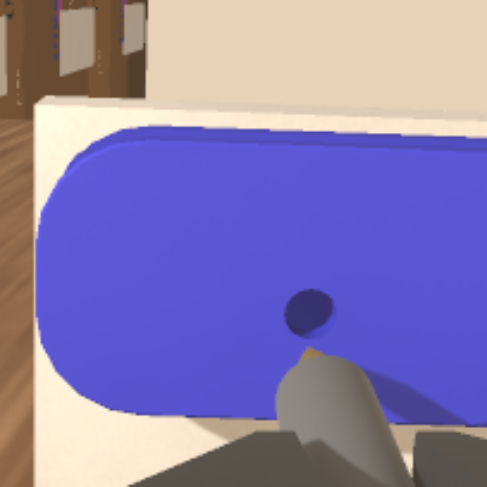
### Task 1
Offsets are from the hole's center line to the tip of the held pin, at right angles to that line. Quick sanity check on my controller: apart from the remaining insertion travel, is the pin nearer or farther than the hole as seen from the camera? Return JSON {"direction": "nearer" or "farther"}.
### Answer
{"direction": "farther"}
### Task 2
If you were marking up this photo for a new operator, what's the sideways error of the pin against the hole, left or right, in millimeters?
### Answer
Left, 1 mm
